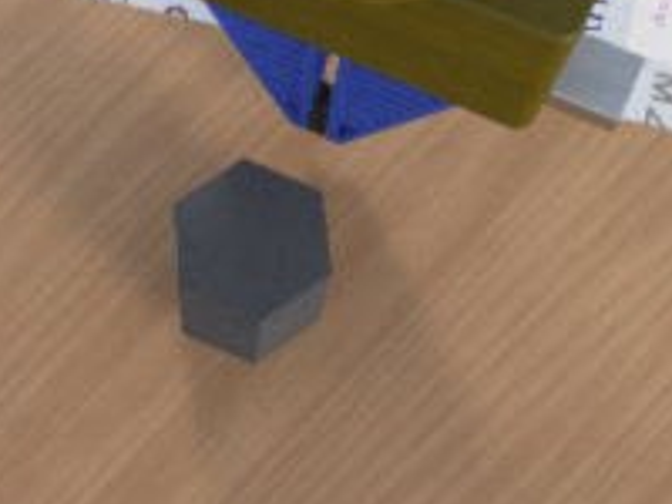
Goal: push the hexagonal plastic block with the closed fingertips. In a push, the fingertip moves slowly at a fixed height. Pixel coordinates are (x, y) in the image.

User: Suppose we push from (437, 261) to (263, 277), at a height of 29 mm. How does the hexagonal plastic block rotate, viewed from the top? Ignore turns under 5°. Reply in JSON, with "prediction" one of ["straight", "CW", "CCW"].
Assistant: {"prediction": "CW"}
